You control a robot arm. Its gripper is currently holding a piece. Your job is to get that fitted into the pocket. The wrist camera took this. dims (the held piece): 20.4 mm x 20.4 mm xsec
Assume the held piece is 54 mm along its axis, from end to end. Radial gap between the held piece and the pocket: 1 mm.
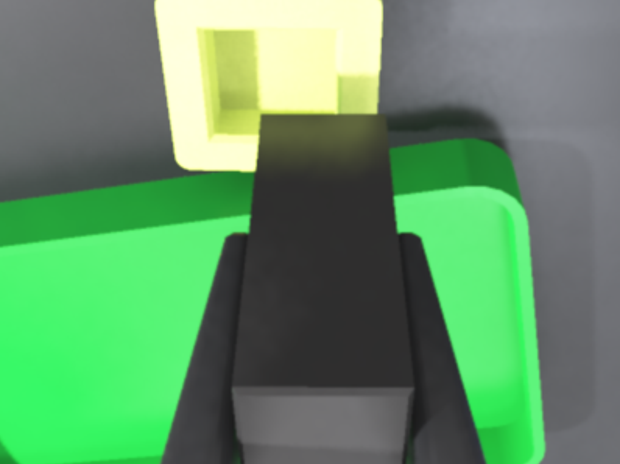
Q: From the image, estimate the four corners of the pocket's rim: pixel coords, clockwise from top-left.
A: (202, 32), (336, 34), (334, 140), (213, 138)
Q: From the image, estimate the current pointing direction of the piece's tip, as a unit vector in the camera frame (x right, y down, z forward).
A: [0.01, -0.60, 0.80]
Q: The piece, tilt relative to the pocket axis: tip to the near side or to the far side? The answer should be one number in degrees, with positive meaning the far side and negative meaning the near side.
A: 0
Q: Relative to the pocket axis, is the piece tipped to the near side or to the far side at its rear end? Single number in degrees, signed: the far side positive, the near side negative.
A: 0
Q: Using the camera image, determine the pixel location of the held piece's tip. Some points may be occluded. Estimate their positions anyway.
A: (323, 159)
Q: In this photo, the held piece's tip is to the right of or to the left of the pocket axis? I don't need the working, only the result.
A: Right
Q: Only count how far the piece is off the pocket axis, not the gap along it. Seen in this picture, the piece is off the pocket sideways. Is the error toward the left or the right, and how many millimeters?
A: Toward the right, 10.0 mm
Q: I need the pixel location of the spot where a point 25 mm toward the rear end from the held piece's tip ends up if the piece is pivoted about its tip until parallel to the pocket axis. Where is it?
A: (317, 265)
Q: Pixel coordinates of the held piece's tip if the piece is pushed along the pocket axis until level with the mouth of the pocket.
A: (324, 124)
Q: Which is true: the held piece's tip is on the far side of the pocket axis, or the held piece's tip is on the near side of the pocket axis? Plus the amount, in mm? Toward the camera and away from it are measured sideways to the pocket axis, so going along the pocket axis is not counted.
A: Far side, 6.7 mm
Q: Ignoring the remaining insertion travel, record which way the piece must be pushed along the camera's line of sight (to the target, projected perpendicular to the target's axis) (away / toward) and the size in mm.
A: Toward, 6.7 mm
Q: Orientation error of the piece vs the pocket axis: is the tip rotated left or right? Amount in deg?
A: Left, 2°
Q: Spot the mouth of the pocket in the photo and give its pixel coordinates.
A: (271, 88)
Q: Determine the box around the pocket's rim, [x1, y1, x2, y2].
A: [202, 32, 336, 140]
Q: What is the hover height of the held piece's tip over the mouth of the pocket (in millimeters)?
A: 10.1 mm
